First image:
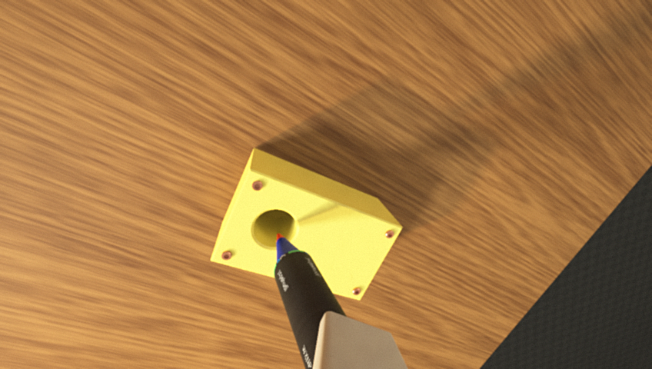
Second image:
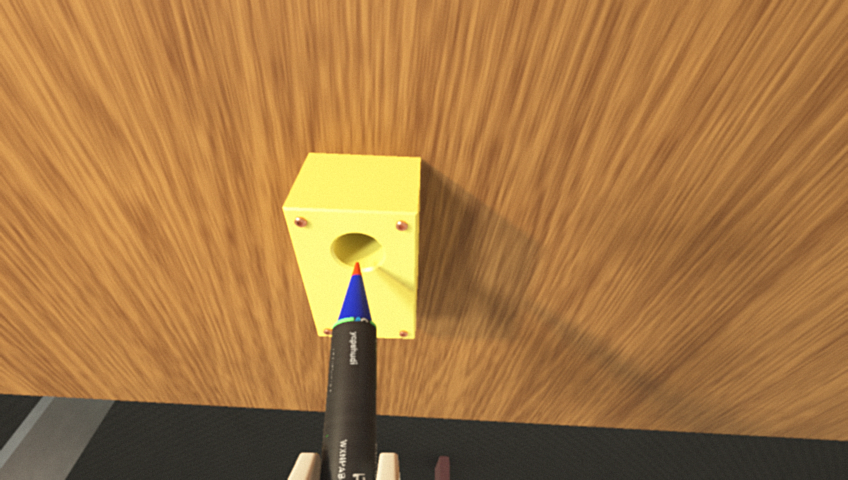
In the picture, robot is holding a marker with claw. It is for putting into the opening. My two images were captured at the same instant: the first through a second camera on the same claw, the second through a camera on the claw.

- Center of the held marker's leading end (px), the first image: (278, 234)
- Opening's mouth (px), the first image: (275, 229)
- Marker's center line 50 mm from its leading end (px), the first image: (314, 313)
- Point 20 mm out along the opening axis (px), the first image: (276, 254)
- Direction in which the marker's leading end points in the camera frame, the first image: [-0.38, -0.29, 0.88]
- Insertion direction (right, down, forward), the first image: [-0.21, -0.34, 0.92]
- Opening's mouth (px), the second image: (358, 253)
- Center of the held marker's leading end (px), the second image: (357, 263)
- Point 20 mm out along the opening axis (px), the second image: (349, 293)
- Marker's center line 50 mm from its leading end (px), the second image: (351, 400)
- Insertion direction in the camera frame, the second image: [0.00, -0.67, 0.74]
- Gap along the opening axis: 0.40 cm
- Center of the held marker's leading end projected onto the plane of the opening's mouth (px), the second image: (359, 255)
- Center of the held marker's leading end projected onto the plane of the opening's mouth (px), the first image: (278, 230)
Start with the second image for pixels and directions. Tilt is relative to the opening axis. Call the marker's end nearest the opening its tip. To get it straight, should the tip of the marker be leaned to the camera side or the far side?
Lean it 7.1° to the far side.
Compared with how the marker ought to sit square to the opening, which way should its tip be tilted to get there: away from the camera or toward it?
Away from the camera
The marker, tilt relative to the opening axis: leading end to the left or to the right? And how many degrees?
Left, 7.8°
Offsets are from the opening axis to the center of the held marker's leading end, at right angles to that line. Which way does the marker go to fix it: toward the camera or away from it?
Toward the camera, 1.2 mm.
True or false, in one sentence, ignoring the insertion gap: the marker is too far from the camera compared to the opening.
True, it is too far from the camera.
